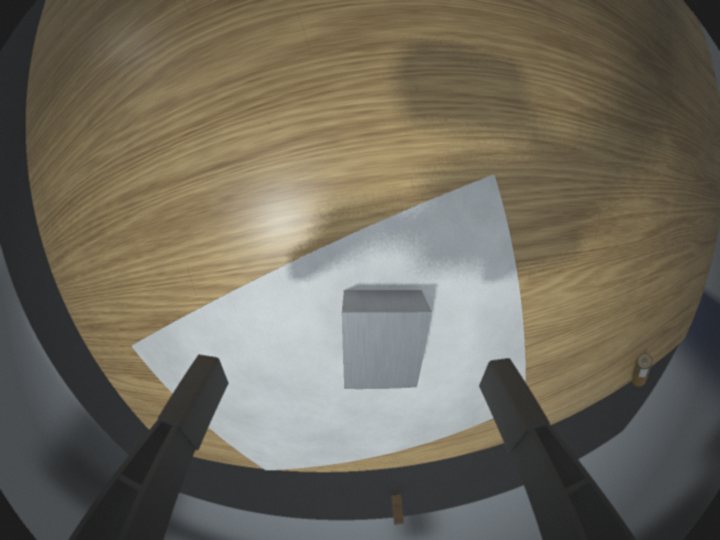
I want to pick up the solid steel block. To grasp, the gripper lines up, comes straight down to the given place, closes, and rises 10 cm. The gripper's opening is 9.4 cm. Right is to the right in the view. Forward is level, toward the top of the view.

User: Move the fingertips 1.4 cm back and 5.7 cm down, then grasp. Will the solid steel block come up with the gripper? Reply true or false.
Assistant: true
